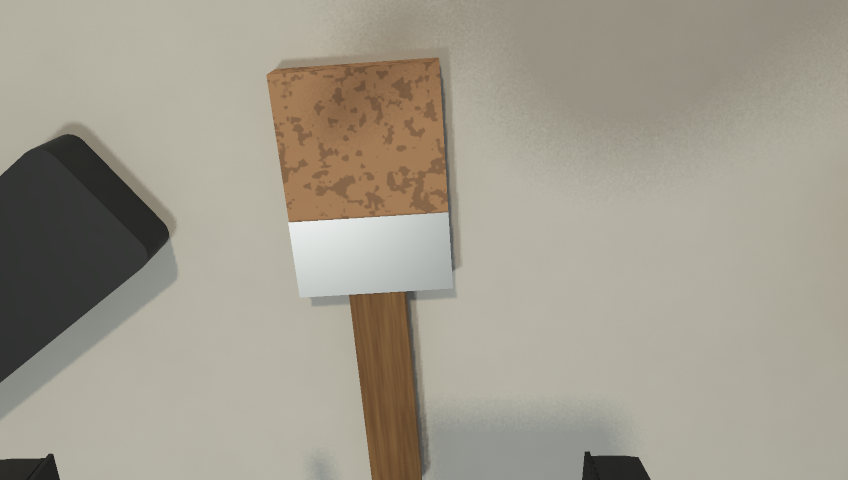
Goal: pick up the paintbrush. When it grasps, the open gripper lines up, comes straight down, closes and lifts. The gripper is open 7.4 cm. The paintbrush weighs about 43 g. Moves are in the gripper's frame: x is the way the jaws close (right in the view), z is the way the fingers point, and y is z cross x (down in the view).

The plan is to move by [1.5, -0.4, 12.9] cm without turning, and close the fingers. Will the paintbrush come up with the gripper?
No.
